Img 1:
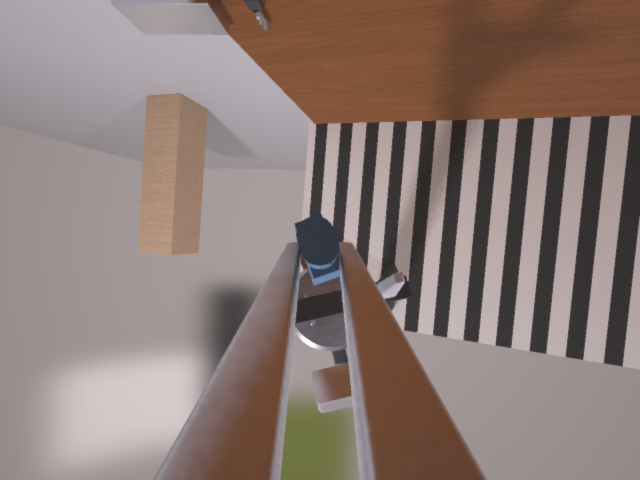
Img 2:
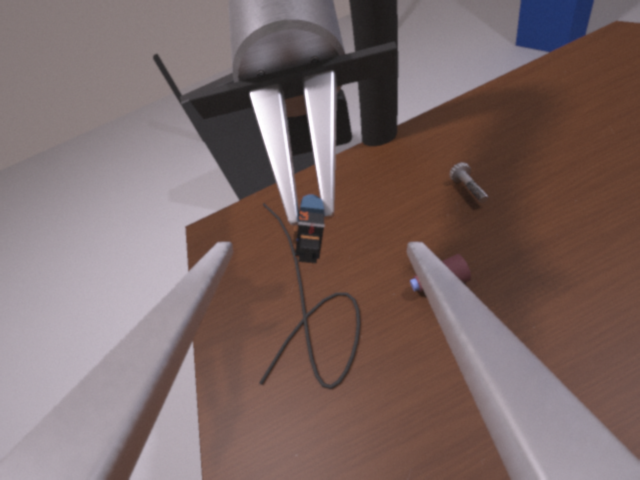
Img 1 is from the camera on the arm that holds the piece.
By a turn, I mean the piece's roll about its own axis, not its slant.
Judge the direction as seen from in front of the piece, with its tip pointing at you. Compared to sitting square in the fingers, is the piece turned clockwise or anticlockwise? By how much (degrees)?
clockwise, 19.6°

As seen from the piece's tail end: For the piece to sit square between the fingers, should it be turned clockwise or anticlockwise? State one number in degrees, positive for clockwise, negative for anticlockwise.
+19.6

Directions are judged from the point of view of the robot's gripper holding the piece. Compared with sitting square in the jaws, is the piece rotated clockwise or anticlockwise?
anticlockwise

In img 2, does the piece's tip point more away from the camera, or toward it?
toward

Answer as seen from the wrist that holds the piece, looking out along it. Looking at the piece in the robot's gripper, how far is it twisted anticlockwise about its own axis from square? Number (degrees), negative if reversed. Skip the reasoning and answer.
+19.6
